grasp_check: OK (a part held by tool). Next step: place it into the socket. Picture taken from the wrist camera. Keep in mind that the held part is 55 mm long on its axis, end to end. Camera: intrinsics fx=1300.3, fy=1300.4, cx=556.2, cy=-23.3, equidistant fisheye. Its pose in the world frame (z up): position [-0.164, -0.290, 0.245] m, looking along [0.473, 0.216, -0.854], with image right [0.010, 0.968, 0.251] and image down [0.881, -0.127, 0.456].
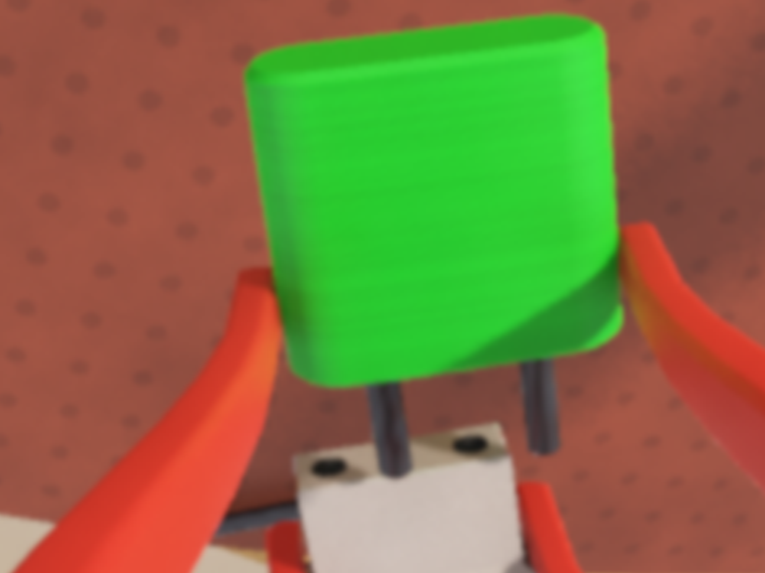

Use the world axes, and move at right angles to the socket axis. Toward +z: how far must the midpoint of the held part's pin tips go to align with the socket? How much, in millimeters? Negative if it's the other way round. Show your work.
Move to the right ≈ -9.0 mm, along [-0.02, 1.00, 0.08]
Move further from the camera ≈ 7.6 mm, along [0.27, 0.08, -0.96]
z: -9.0 × 0.08 + 7.6 × -0.96 = -8.0 mm
So: -8.0
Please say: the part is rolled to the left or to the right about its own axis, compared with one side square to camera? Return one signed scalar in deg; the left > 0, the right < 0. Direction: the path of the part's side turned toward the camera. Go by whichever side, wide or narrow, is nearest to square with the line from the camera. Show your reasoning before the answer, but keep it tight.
Across its leading end, its midline runs from (380, 474) to (560, 446)
Square to the camera, that would run from (379, 470) to (561, 450)
So it's rolled about 5° to the right
So: -5
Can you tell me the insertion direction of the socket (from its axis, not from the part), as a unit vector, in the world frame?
[0.96, 0.00, 0.27]
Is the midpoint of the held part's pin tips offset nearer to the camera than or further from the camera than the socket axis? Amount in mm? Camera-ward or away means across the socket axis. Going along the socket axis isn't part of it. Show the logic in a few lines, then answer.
Leading end at (470, 461), socket at (399, 456)
Gap along the axis ≈ 2.8 mm
Pushed straight in, it lands at (473, 478)
Its miss has a component of 31.9 px nearer to the camera
Scale that way ≈ 4.19 px/mm
Offset = 31.9 / 4.19 = 7.6 mm
So: nearer, 7.6 mm
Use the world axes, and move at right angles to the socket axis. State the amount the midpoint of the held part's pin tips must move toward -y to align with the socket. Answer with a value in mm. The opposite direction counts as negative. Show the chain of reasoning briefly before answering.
Move to the right ≈ -9.0 mm, along [-0.02, 1.00, 0.08]
Move further from the camera ≈ 7.6 mm, along [0.27, 0.08, -0.96]
y: -9.0 × 1.0 + 7.6 × 0.08 = -8.4 mm
So: 8.4
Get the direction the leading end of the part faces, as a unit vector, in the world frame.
[0.96, -0.01, 0.27]
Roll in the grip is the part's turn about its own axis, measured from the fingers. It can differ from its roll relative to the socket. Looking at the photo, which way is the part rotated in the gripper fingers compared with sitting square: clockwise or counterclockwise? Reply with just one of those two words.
counterclockwise
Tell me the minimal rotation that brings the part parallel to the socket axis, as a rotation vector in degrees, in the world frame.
[0, 0, 0]
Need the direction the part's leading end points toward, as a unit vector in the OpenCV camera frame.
[0.07, 0.97, 0.22]
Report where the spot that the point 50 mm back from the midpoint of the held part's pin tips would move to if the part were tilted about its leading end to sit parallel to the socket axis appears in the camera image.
(425, 88)
